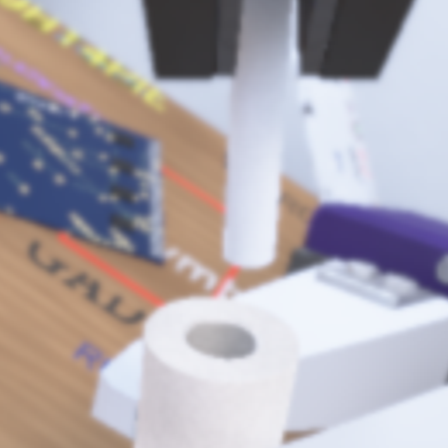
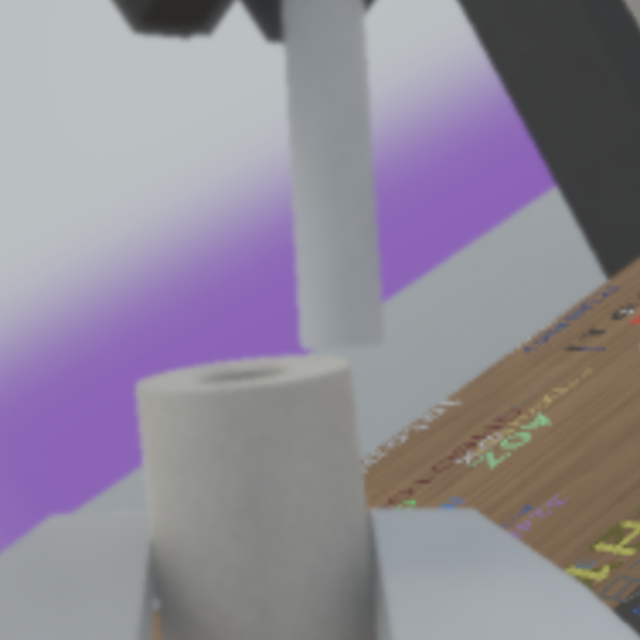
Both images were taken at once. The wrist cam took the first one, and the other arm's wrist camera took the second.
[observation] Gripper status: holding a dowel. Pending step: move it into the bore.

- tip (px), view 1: [248, 255]
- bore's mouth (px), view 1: [222, 337]
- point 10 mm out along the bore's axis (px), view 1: [234, 249]
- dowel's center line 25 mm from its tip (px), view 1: [261, 21]
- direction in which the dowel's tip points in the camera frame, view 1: [0.00, 0.78, 0.63]
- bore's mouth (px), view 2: [242, 372]
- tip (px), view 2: [342, 345]
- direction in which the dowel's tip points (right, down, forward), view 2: [0.05, 0.99, -0.14]
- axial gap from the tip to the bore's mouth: 2.7 mm
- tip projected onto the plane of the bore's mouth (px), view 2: [347, 384]
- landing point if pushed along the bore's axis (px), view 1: [245, 276]

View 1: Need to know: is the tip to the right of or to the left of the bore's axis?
right

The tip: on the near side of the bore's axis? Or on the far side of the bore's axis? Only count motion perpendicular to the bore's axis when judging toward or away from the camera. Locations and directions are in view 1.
far side

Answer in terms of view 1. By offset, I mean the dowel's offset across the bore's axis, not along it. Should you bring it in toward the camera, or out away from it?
In toward the camera

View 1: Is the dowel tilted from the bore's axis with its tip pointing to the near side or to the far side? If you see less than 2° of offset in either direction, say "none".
none

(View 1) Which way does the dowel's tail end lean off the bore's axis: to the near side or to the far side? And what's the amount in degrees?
near side, 1°

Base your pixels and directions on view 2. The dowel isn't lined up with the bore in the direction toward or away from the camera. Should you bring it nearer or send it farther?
Farther

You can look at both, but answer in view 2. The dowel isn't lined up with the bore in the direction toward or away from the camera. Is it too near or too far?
Too near
